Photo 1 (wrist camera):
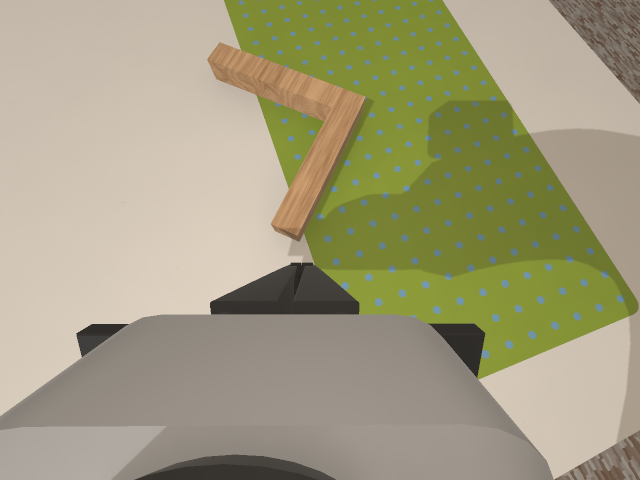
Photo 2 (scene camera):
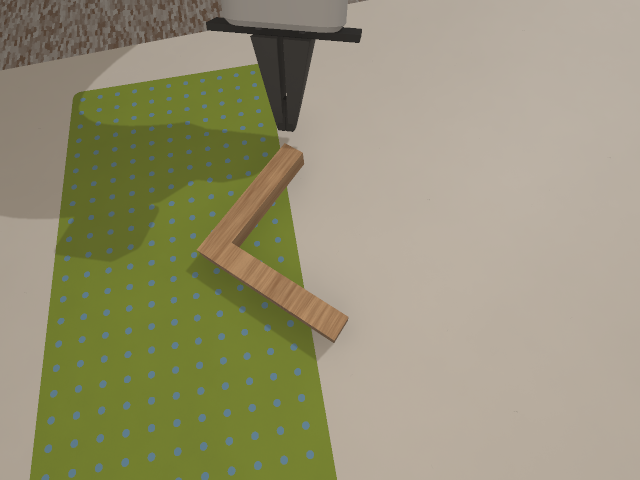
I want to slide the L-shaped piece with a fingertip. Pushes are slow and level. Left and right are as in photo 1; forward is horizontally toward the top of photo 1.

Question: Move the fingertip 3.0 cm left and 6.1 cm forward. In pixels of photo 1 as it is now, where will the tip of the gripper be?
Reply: [262, 186]

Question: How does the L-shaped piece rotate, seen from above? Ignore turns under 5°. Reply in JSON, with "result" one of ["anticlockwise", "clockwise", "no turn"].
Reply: {"result": "clockwise"}

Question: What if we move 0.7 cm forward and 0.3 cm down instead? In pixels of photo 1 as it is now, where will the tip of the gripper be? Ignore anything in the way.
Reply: [302, 260]

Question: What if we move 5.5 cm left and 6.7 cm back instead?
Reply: [206, 381]
